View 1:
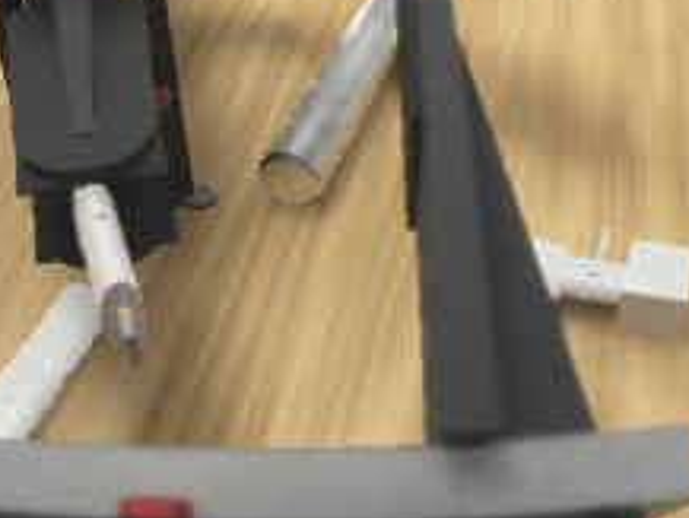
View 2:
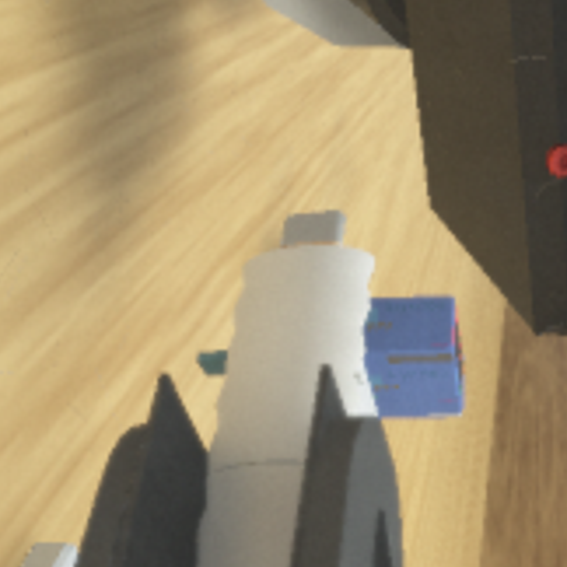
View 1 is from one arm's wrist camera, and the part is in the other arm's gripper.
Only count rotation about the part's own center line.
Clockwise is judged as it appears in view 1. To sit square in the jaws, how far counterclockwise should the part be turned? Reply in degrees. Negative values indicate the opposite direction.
3
